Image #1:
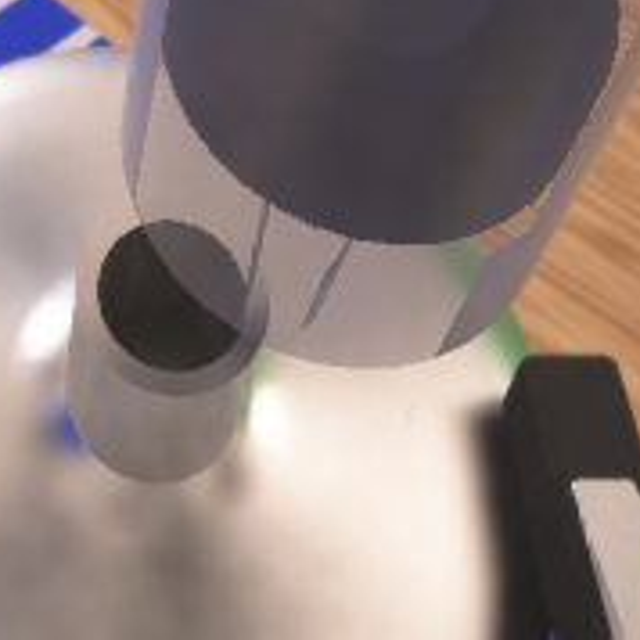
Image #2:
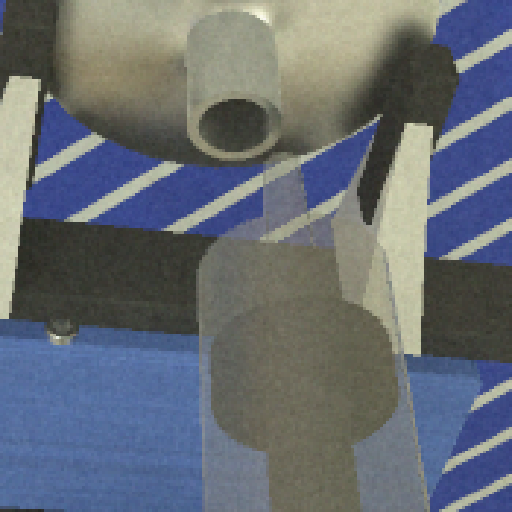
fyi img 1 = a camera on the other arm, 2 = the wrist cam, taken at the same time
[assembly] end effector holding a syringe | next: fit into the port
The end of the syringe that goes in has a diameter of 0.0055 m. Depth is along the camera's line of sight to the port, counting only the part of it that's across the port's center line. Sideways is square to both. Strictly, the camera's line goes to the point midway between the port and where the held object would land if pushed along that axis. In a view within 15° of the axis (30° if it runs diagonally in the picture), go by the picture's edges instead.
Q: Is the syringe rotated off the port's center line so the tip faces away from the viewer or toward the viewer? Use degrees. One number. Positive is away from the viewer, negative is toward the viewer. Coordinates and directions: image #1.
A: -0.6
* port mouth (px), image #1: (172, 293)
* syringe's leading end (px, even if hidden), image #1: (284, 291)
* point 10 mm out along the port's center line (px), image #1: (187, 220)
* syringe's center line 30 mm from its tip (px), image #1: (376, 14)
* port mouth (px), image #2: (235, 126)
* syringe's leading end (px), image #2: (282, 165)
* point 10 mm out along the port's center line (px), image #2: (238, 186)
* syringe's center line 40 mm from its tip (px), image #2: (310, 454)
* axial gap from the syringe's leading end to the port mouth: 4.2 mm
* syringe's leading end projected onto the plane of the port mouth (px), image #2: (280, 141)
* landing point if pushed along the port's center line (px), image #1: (274, 319)
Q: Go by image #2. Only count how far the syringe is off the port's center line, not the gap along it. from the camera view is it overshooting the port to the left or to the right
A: to the right
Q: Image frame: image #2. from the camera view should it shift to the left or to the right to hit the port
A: to the left
